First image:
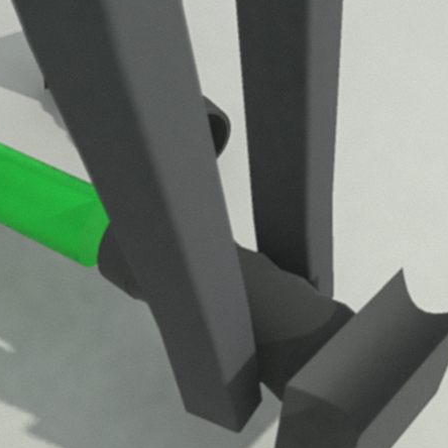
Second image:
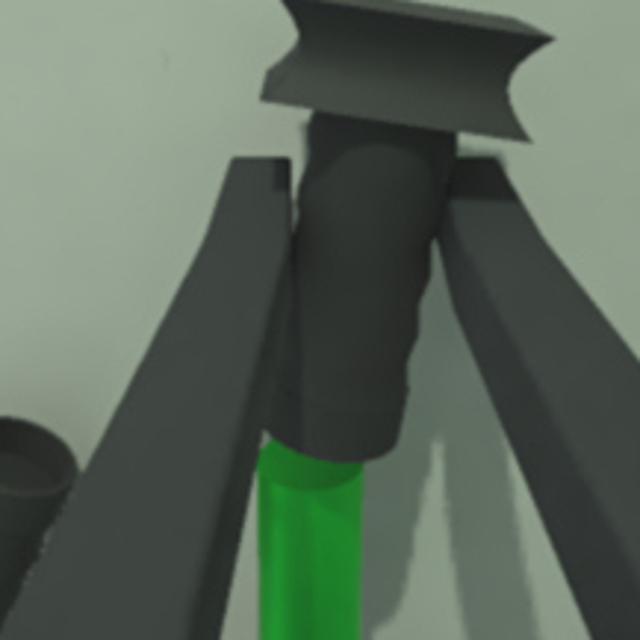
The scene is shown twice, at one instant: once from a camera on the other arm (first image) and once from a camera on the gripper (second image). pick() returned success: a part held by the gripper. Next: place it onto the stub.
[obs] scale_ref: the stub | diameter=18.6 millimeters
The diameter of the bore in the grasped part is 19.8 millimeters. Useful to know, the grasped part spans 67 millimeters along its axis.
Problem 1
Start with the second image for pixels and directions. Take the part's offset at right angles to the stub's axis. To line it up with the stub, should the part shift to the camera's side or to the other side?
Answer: the other side
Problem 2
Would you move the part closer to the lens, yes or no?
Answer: No
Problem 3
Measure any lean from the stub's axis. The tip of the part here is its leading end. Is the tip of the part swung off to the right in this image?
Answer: No.
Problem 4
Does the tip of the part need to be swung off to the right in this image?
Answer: Yes.
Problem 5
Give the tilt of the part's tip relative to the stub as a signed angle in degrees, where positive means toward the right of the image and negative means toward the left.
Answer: -9°
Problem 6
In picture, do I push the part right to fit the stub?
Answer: No
